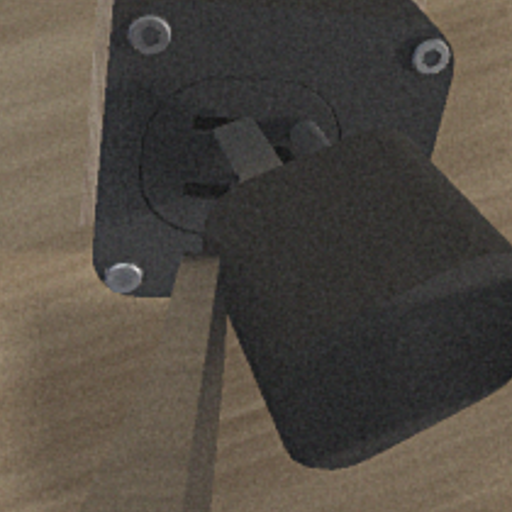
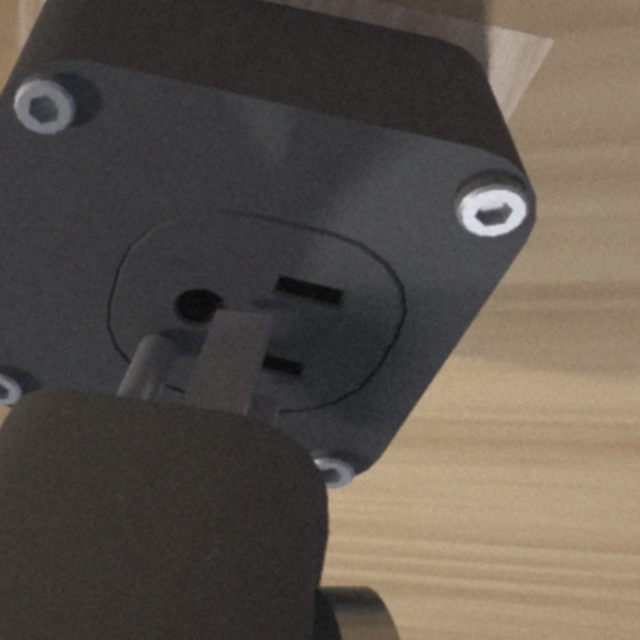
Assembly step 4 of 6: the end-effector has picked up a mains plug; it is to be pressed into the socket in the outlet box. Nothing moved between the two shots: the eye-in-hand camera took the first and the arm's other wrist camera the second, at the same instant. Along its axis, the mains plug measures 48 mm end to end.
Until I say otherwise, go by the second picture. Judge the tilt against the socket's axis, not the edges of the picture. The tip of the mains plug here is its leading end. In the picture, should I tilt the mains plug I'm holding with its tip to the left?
Yes
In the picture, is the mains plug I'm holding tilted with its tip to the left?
No
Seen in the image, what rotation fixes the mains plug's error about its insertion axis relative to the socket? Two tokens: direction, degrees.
clockwise 21
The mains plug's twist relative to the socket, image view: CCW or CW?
CCW
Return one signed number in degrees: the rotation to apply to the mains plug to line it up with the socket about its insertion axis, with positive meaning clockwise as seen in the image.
21
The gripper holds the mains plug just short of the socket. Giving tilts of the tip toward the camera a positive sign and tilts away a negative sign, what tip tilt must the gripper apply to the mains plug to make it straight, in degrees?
+3°
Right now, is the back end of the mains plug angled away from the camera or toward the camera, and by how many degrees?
Toward the camera, 3 degrees
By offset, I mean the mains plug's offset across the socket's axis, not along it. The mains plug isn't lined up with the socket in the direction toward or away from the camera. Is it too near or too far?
Too far
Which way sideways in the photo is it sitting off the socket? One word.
left
